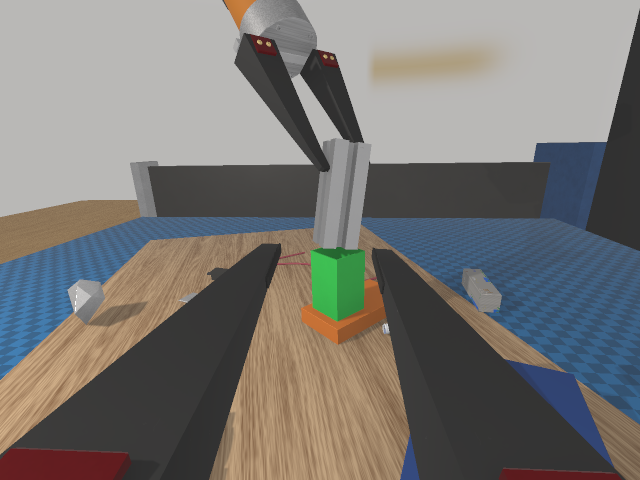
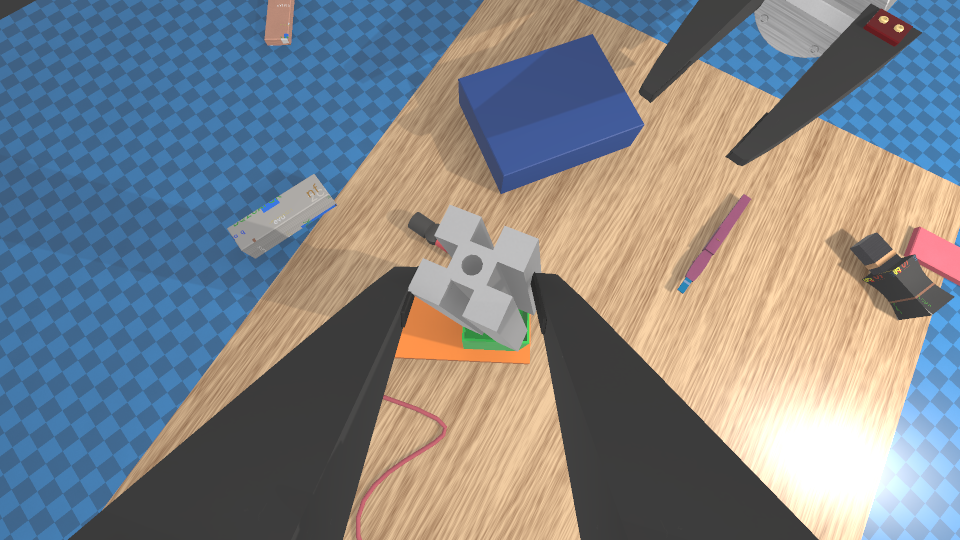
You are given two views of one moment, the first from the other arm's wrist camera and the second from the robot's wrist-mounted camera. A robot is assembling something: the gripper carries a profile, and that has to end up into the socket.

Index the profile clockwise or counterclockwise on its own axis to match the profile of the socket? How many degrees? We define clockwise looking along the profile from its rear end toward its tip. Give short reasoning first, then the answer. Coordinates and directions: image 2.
Across its tip, its midline runs from (489, 338) to (514, 283)
Matched to the socket, that would run from (501, 341) to (503, 280)
So it's rolled about 23° clockwise
So: Counterclockwise, 23 deg

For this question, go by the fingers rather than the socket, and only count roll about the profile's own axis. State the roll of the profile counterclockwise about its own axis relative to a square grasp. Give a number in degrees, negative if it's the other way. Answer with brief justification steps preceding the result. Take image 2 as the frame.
Across its tip, its midline runs from (489, 338) to (514, 283)
Square in the fingers, that would run from (501, 341) to (503, 280)
So it's rolled about 23° clockwise
So: -23

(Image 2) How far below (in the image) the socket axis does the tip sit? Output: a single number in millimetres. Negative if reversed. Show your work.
Tip at (502, 310), socket at (496, 308)
Gap along the axis ≈ 5.2 mm
Pushed straight in, it lands at (501, 312)
Its miss has a component of 3.5 px down in the image
Scale that way ≈ 1.98 px/mm
Offset = 3.5 / 1.98 = 1.8 mm
So: 1.8

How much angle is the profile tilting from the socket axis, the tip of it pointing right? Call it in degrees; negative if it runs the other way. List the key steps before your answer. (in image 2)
Tip at (502, 310)
50 mm back along its center line: (488, 289)
If it were straight, that would be at (512, 289)
The difference has a component of 23.9 px left
At about 2.66 px/mm, that's 23.9 / 2.66 = 9.0 mm
Its rear end leans asin(9.0 / 50) = 10° that way, so its tip points right
So: 10
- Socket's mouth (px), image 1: (337, 250)
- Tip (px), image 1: (334, 245)
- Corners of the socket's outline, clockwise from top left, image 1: (312, 250), (338, 243), (363, 250), (336, 259)
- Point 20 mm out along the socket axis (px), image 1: (337, 228)
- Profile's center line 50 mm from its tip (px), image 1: (341, 185)
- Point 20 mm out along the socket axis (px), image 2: (499, 301)
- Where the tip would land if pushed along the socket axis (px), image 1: (334, 250)

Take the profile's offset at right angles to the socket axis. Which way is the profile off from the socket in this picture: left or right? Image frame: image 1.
left

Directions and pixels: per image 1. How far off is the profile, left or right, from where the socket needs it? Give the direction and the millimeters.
3.0 mm left
